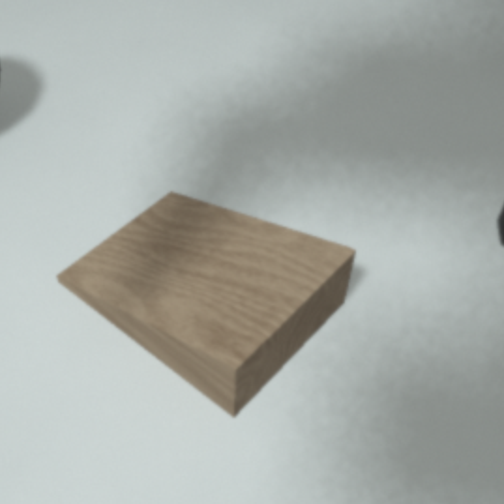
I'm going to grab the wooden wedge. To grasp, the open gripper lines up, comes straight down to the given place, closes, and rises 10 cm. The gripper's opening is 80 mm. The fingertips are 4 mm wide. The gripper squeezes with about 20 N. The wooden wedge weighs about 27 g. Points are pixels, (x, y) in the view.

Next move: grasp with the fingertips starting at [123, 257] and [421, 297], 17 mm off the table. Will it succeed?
No.
